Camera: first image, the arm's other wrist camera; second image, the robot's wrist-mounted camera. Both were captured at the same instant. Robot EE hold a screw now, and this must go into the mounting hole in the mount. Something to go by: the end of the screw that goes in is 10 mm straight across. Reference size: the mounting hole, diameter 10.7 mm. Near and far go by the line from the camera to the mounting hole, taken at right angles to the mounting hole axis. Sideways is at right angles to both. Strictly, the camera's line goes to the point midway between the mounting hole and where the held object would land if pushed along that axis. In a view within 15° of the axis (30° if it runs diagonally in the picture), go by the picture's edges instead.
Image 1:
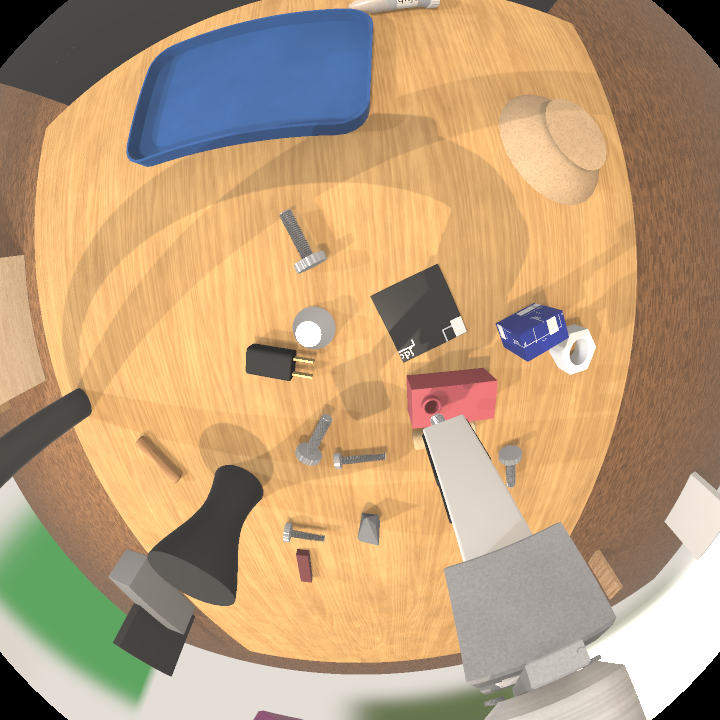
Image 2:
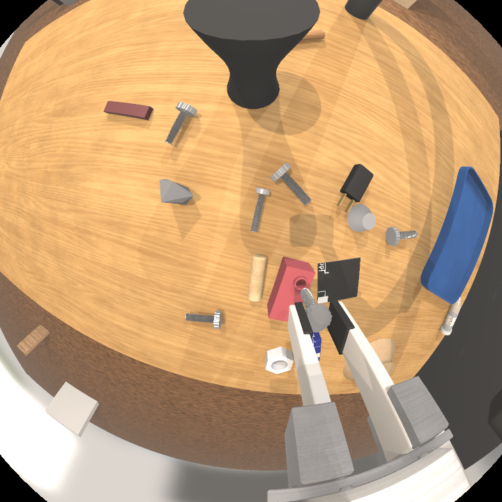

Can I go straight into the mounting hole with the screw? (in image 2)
Yes. It's lined up and straight, so push it straight in.
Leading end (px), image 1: x=437, y=419
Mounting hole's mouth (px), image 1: x=432, y=407
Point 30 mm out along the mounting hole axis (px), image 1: x=441, y=428
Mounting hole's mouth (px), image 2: x=301, y=284
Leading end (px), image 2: x=305, y=292
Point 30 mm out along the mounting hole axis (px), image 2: x=307, y=299
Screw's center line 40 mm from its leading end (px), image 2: x=315, y=316
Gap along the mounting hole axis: 18 mm
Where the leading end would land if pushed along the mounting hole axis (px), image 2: x=301, y=284
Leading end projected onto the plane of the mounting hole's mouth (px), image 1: x=431, y=407
